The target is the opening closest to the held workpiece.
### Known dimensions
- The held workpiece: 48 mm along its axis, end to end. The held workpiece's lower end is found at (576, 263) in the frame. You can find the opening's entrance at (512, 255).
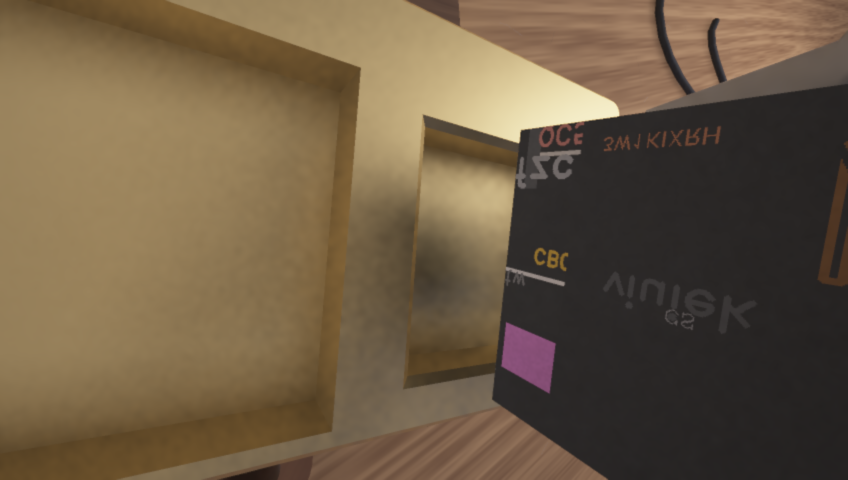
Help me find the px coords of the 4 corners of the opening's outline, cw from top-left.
(429, 124), (584, 168), (574, 352), (411, 379)
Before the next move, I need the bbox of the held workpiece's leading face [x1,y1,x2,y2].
[491, 129, 637, 399]
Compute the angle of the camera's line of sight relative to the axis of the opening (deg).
45.4°
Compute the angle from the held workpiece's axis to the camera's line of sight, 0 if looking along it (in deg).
62.5°
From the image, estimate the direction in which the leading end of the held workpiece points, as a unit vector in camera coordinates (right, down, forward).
[-0.60, -0.12, 0.79]
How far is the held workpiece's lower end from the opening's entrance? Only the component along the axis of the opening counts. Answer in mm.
13.7 mm
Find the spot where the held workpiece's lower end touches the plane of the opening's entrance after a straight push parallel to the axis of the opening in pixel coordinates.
(534, 259)
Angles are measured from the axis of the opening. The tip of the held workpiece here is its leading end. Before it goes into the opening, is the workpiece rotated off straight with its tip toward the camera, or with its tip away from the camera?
It's rotated with its tip toward the camera.
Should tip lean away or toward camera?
away
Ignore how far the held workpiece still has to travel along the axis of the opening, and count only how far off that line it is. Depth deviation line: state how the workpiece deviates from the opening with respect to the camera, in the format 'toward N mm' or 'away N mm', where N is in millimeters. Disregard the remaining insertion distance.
away 8.7 mm
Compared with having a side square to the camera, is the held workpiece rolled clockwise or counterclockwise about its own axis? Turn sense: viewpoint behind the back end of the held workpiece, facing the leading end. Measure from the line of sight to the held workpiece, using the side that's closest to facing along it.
Counterclockwise
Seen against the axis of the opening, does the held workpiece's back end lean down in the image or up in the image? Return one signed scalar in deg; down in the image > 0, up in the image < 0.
6.4
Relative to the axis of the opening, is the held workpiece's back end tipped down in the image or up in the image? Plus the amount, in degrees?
Down, 6.4°
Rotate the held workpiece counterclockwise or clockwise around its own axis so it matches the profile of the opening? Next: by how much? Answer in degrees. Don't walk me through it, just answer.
Clockwise, 3.7°
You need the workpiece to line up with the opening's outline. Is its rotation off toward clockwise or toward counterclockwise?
It's off toward counterclockwise.
